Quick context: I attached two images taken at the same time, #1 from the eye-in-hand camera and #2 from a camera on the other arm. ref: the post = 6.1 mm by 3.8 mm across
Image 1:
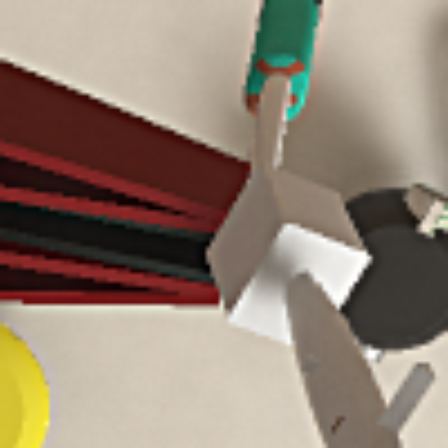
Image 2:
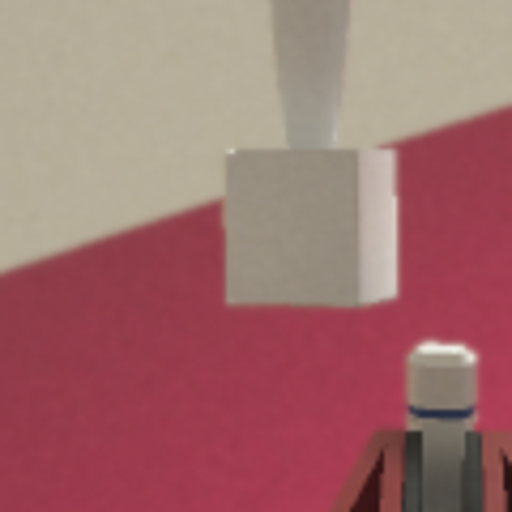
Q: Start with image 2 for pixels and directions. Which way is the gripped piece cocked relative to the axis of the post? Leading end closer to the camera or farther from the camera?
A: Closer
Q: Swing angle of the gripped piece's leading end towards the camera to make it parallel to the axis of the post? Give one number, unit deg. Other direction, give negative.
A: -16
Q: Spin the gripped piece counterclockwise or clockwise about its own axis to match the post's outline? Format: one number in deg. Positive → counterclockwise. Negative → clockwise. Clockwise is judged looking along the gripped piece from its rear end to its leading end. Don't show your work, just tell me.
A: 14
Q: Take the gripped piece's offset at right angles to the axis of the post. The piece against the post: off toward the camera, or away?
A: away
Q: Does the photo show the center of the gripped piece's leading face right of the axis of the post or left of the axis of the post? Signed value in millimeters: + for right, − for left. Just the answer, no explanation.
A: -11.6
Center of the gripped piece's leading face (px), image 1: (272, 224)
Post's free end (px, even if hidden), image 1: (241, 294)
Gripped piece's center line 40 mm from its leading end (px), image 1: (360, 437)
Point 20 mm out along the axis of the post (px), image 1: (225, 389)
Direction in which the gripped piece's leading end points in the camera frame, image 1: [-0.30, -0.61, 0.74]
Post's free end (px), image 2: (441, 348)
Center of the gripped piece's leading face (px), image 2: (312, 301)
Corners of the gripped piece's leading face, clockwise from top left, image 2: (223, 304), (270, 295), (398, 297), (357, 308)
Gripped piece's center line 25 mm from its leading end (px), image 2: (310, 21)
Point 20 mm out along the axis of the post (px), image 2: (443, 132)
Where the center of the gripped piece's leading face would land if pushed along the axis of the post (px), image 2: (313, 341)
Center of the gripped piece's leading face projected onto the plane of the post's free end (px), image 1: (274, 207)
